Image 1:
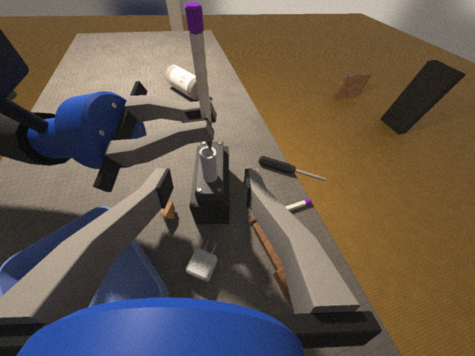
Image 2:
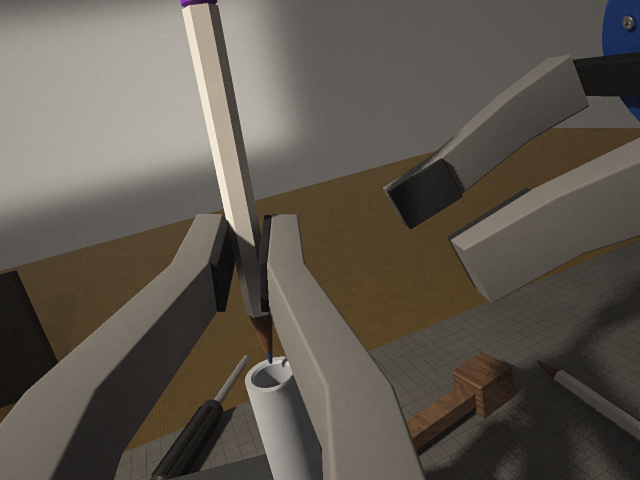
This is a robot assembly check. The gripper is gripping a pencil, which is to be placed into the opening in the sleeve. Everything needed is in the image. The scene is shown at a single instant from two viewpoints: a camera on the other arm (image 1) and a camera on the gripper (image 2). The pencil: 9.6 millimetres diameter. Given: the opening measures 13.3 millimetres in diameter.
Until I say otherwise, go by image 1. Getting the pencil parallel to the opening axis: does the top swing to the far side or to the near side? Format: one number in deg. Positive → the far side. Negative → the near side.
+3

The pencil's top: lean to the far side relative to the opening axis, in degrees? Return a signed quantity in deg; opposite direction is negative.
-3

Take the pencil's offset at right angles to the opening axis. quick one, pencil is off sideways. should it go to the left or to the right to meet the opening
to the left

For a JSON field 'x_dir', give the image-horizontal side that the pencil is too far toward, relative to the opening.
right

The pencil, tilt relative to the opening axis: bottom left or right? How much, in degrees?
1 degree right
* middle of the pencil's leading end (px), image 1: [210, 151]
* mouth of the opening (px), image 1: [207, 152]
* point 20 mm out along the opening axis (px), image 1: [206, 139]
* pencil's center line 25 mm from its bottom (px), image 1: [208, 135]
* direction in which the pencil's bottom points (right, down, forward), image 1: [-0.05, 0.53, 0.85]
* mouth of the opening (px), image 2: [272, 373]
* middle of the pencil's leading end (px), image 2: [270, 363]
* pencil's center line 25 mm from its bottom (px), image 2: [258, 298]
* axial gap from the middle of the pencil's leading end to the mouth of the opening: 2 mm
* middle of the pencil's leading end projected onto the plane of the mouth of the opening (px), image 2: [272, 368]
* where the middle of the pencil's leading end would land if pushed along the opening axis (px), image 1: [210, 152]

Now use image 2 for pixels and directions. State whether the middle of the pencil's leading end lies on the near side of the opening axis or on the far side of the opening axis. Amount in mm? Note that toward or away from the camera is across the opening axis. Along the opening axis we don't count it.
3 mm to the far side

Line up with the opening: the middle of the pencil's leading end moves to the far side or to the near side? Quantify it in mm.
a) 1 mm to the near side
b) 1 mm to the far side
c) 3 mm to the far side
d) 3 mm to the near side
d
